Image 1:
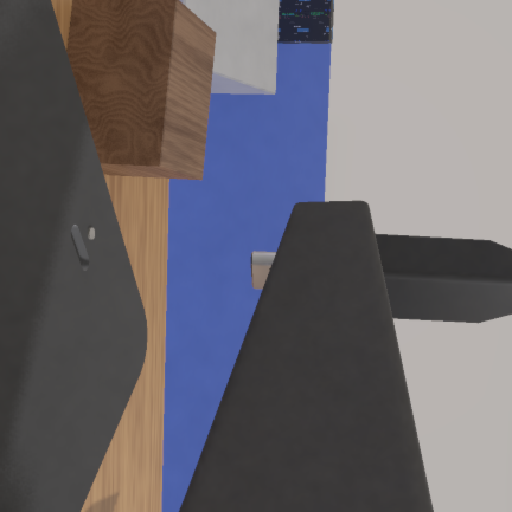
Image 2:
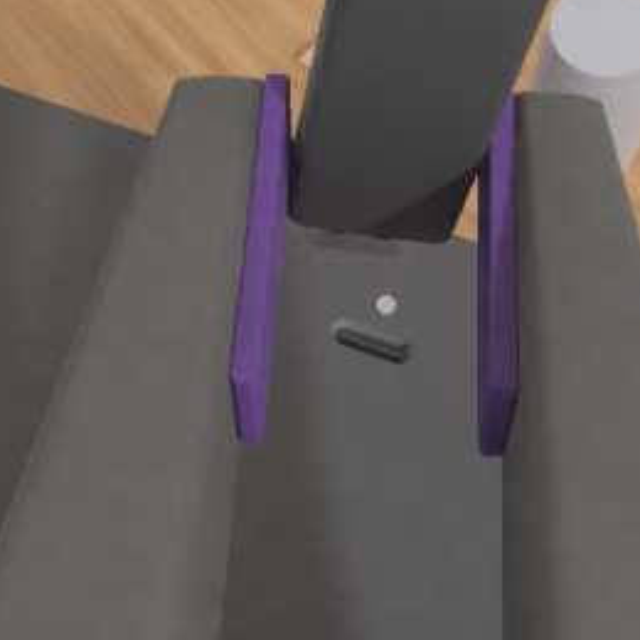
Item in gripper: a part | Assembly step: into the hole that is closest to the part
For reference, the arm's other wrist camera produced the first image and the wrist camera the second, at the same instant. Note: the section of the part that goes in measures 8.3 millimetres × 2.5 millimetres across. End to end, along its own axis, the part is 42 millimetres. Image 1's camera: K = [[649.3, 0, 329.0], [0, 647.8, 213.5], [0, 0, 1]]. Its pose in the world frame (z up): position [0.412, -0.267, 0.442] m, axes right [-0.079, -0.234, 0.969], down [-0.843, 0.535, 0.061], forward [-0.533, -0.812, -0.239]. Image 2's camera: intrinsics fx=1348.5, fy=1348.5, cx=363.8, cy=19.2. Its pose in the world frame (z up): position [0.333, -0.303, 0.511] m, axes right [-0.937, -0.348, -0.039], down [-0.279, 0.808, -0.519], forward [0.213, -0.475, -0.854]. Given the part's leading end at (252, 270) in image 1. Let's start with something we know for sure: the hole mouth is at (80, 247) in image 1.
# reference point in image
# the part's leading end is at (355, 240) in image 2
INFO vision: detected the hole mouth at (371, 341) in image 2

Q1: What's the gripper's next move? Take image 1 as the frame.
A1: Swing the part's back end 4 degrees up in the image and 8 degrees towards the camera, pivoting on its leading end. Twist it 18 degrees clockwise, as seen from its back end. Shift the part 4 mm up in the image and 5 mm away from the camera. Then slide it straight in.
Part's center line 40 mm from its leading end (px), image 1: (509, 283)
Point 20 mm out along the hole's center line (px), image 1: (196, 245)
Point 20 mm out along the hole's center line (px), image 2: (376, 240)
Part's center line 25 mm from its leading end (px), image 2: (415, 49)
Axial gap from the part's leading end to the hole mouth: 30 mm
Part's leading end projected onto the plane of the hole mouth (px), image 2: (352, 398)
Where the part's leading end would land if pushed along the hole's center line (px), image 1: (64, 272)
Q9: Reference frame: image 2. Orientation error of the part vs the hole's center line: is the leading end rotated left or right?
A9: Left
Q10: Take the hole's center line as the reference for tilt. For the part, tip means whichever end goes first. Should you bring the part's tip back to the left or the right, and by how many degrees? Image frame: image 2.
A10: The right, 9°
